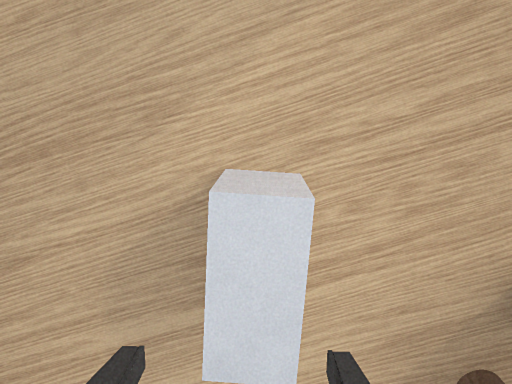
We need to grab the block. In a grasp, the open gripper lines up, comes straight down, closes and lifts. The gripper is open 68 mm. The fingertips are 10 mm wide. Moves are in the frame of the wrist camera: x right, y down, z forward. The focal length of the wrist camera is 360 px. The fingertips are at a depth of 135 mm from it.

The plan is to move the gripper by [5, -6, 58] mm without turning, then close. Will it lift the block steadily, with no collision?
No

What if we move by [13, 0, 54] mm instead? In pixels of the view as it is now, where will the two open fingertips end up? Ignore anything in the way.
[201, 309] and [331, 312]

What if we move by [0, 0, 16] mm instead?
[157, 338] and [319, 342]

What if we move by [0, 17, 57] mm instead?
[178, 338] and [305, 341]

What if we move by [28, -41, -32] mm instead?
[210, 265] and [447, 270]

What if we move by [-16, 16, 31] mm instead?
[130, 361] and [277, 365]

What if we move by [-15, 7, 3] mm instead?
[109, 369] and [286, 374]

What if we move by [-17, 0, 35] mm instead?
[133, 322] and [276, 325]

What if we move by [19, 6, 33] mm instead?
[207, 337] and [353, 340]
